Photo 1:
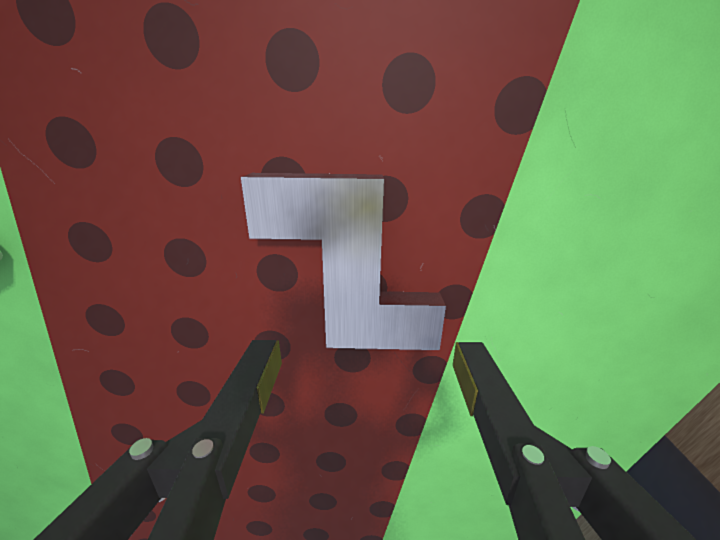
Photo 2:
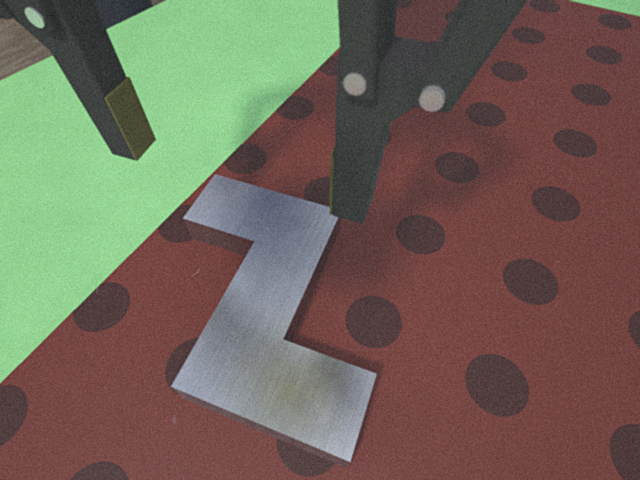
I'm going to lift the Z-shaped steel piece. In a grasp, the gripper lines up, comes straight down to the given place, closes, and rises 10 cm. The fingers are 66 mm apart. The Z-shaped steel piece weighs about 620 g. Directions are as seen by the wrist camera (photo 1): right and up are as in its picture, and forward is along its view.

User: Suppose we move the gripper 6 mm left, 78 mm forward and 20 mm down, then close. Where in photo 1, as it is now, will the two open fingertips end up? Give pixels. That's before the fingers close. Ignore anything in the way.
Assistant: (302, 351) and (407, 352)

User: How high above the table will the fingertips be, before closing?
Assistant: 7 mm

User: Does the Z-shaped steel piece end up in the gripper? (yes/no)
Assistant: no

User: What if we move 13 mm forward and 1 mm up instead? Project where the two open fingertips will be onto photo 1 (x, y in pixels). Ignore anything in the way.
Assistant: (288, 341) and (444, 342)

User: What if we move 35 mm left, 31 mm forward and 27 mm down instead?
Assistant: (224, 390) and (361, 392)
